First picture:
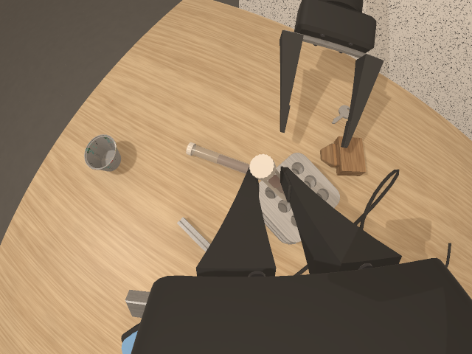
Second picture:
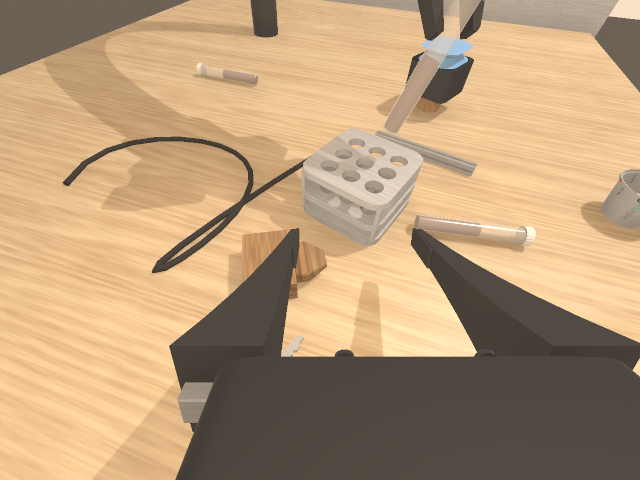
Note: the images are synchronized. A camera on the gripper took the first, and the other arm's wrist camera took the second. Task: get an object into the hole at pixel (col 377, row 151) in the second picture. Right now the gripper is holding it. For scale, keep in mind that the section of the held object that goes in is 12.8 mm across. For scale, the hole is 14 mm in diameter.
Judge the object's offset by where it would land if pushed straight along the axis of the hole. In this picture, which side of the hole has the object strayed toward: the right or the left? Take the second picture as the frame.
It has strayed toward the right.
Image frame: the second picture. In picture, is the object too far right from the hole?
Yes
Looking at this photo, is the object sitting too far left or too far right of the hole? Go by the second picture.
It's sitting too far right.
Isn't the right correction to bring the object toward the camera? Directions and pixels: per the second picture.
No
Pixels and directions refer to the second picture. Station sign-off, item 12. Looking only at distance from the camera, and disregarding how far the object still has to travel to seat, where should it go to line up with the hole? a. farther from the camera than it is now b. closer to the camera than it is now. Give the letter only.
a
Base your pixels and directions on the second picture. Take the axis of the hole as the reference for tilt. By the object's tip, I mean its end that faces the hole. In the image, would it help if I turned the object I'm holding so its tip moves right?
Yes
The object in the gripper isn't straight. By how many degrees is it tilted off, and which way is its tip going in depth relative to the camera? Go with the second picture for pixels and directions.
10°, tip toward the camera
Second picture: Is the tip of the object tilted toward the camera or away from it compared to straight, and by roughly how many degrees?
Toward the camera, 10°
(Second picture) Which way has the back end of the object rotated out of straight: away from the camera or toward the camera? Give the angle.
Away from the camera, 10°
